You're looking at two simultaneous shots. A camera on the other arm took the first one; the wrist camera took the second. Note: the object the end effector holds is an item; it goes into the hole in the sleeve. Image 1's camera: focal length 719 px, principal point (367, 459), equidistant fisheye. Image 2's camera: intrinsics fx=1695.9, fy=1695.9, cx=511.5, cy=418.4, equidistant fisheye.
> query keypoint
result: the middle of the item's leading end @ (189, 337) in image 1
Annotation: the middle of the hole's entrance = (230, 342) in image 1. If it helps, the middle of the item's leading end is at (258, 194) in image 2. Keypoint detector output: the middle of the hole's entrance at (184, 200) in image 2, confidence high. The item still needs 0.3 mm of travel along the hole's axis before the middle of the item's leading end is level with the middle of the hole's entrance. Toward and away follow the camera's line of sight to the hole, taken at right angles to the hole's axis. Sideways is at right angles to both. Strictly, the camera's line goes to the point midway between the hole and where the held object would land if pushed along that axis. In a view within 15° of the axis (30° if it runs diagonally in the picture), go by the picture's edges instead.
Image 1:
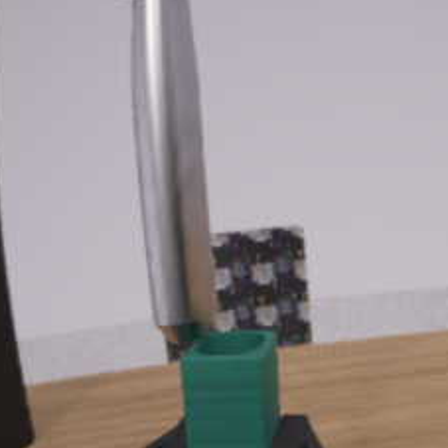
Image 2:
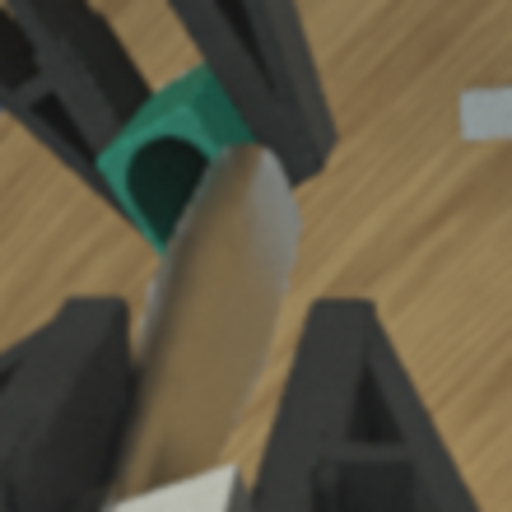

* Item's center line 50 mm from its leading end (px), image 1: (164, 62)
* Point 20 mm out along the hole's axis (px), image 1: (225, 228)
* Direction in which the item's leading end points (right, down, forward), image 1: [0.05, 0.92, 0.39]
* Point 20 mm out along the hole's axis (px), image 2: (151, 253)
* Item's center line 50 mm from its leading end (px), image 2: (204, 335)
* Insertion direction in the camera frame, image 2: [0.01, -0.41, 0.91]
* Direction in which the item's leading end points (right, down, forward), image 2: [-0.04, -0.39, 0.92]
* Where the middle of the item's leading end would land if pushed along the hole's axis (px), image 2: (258, 193)
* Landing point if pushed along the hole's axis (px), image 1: (189, 338)

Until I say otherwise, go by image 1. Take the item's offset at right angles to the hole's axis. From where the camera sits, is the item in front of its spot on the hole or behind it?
behind

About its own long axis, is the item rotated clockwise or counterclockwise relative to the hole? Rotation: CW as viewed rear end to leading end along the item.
Clockwise

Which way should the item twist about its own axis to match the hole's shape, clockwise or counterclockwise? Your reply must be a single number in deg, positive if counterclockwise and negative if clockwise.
11

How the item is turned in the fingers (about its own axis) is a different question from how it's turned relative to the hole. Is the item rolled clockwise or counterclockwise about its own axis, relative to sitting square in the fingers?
Counterclockwise

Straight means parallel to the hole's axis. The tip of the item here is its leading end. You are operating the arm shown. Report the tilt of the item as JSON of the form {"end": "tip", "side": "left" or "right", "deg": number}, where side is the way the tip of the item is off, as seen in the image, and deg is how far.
{"end": "tip", "side": "right", "deg": 3}

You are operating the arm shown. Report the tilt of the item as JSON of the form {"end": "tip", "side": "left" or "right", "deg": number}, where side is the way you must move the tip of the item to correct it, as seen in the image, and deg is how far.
{"end": "tip", "side": "left", "deg": 3}

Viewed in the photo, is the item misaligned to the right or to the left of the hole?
Left

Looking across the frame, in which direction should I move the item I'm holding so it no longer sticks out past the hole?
To the right.

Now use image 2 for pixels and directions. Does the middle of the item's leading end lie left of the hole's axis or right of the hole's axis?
Right

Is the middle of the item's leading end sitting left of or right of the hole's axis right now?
Right

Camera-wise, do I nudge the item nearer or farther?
farther

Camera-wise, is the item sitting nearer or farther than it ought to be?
nearer
